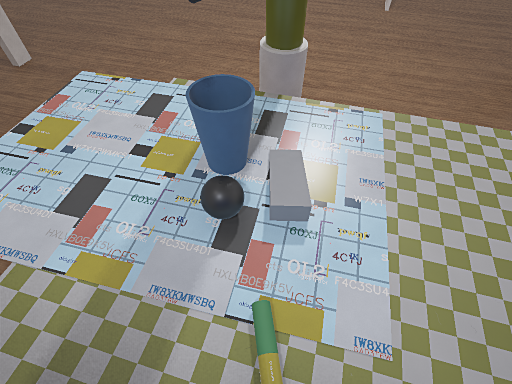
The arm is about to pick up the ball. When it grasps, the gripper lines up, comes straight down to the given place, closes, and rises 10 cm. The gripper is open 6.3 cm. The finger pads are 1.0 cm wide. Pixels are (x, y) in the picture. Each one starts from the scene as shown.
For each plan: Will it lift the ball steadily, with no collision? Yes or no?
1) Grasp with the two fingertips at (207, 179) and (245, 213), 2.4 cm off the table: Yes
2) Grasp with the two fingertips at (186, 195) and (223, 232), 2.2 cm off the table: No
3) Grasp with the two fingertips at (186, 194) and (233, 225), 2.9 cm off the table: No
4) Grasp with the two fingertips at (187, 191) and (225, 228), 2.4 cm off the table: No
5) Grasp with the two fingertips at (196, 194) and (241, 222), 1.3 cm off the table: Yes
